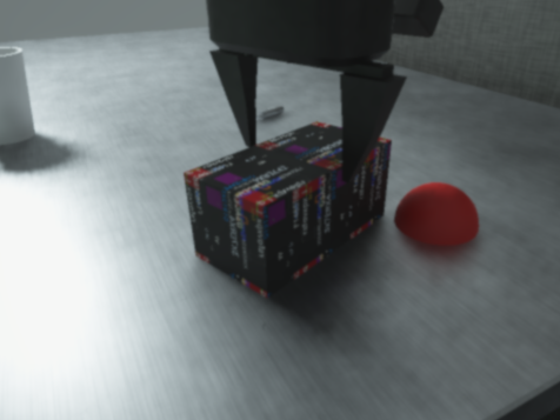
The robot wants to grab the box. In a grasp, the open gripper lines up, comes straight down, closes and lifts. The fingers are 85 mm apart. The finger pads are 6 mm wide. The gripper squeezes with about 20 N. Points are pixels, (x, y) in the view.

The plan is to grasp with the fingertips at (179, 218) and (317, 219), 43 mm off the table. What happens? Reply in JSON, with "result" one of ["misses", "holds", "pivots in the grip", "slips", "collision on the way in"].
{"result": "slips"}
